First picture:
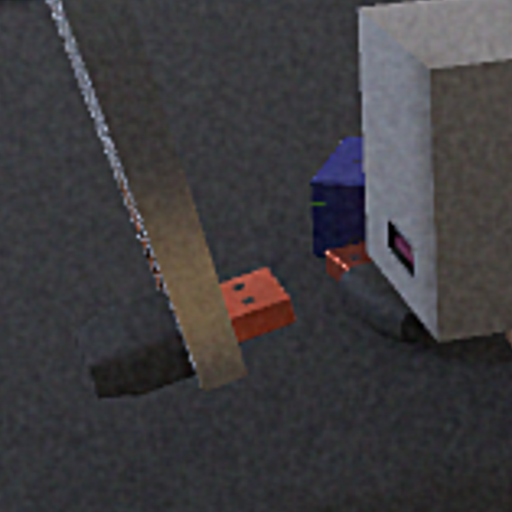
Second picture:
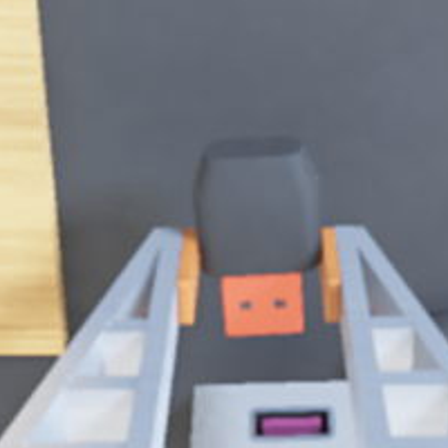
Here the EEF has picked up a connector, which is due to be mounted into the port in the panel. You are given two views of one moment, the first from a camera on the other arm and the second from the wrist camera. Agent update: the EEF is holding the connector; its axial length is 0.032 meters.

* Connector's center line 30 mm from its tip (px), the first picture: [97, 360]
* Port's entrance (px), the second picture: [292, 423]

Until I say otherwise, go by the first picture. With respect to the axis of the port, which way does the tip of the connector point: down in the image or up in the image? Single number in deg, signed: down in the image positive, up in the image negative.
-10.9

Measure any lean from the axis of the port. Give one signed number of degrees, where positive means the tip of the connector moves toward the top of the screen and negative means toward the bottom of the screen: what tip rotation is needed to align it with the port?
-10.9
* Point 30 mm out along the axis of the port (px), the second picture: [291, 297]
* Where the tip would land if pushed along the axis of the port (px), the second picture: [267, 410]
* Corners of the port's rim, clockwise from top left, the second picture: [254, 411], [328, 409], [330, 435], [254, 437]
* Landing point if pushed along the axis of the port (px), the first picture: [409, 274]
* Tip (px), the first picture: [281, 294]
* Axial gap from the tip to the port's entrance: 20.9 mm
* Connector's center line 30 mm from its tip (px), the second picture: [253, 159]
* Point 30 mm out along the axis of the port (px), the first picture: [216, 274]
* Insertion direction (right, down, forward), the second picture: [-0.01, 0.82, 0.58]
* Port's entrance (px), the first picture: [400, 247]

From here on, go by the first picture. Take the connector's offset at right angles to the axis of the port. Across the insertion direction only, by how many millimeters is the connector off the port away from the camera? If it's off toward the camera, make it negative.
-2.6 mm
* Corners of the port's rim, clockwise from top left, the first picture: [387, 217], [413, 247], [414, 278], [388, 247]
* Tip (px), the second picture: [265, 325]

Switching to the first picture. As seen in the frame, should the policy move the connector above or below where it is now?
Above

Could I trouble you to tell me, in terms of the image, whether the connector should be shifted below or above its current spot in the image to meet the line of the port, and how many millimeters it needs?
Above, 4.3 mm

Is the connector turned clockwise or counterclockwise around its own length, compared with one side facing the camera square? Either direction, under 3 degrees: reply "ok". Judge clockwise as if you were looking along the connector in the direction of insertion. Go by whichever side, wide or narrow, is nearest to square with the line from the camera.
Clockwise
